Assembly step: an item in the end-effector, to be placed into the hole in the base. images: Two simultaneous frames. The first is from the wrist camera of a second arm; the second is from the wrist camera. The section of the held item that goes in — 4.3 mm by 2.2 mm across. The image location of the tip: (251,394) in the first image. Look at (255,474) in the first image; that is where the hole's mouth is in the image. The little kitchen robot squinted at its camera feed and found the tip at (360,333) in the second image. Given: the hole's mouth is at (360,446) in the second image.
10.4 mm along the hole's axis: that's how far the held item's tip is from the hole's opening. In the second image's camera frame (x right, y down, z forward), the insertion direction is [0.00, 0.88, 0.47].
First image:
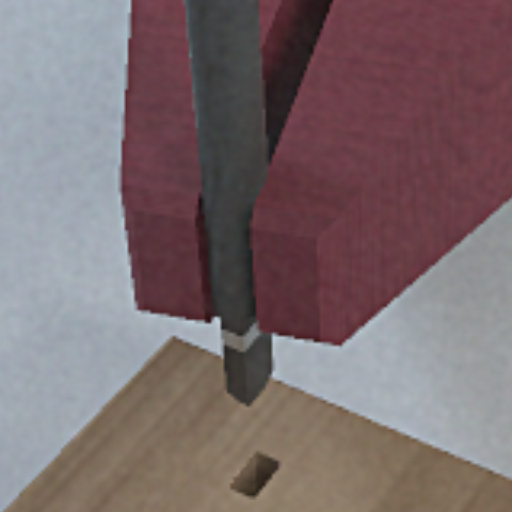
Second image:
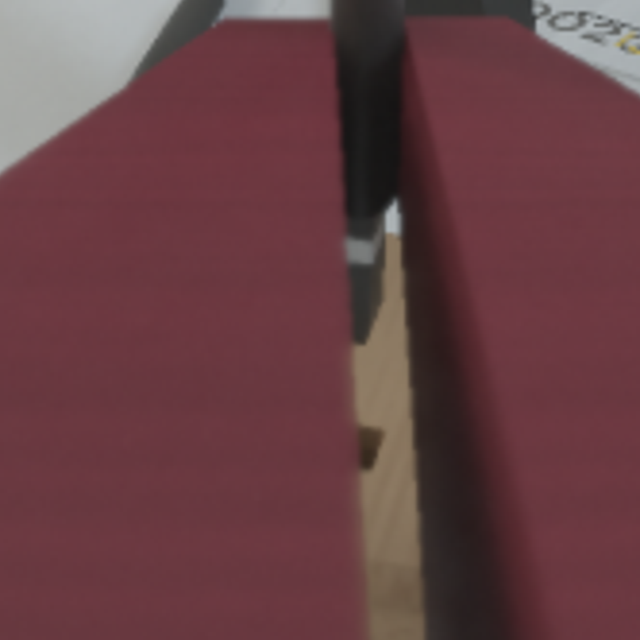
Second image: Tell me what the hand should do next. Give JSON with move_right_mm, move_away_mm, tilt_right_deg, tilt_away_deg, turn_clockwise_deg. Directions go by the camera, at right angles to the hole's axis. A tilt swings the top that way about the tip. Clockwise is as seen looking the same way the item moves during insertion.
{"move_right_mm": 0.2, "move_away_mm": 0.0, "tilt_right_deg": 0, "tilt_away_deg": 0, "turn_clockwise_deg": 0}
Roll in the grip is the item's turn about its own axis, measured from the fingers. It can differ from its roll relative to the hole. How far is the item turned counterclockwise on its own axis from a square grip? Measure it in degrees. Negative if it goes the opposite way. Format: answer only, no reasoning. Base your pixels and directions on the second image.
-16
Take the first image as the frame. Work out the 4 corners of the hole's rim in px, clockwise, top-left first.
(256,450), (282,462), (253,498), (227,486)
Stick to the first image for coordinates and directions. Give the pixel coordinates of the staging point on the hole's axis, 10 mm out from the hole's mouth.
(249,397)
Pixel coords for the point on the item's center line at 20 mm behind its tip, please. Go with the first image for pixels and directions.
(237,215)
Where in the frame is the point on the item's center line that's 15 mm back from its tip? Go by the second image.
(364,144)
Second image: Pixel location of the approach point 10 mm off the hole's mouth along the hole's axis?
(363,338)
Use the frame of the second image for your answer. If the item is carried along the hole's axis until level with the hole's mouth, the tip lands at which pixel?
(357,446)
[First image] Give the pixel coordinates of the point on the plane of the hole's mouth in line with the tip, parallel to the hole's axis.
(257,475)
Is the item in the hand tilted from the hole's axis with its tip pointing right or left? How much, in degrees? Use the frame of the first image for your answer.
0 degrees
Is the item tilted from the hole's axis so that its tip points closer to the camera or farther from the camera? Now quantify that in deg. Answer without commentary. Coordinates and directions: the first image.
0 degrees
